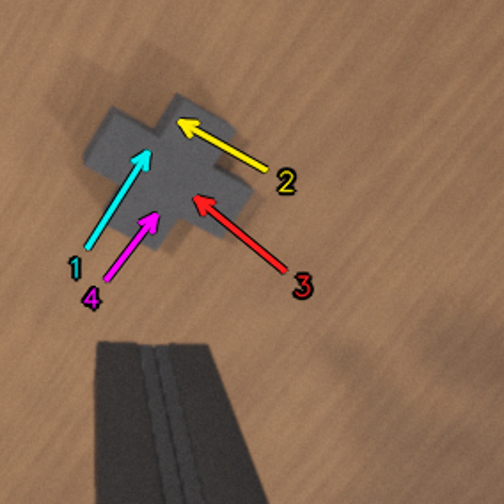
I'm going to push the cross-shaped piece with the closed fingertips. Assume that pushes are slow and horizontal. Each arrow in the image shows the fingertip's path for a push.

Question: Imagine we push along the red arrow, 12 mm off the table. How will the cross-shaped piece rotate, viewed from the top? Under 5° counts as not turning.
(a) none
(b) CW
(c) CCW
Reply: a
